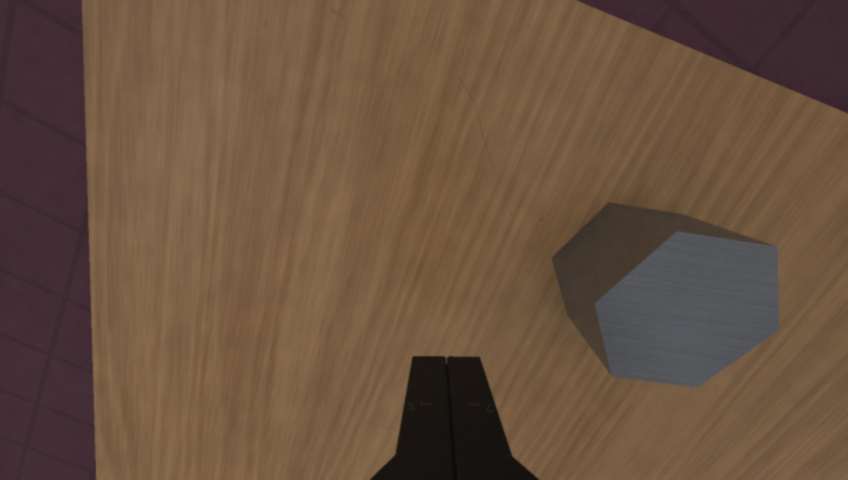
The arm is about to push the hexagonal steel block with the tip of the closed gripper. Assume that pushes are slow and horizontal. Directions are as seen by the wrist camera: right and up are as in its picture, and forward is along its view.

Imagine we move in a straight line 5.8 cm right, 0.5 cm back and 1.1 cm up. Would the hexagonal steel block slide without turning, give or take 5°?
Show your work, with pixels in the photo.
The push goes from [445, 375] to [664, 341].
In the photo, it goes mostly right.
The center of mass is at [649, 288]. Projected to the push's height, it's at [674, 307].
The push's line passes below the center of mass.
Pushing right, below the center of mass, turns it counterclockwise.
Answer: No
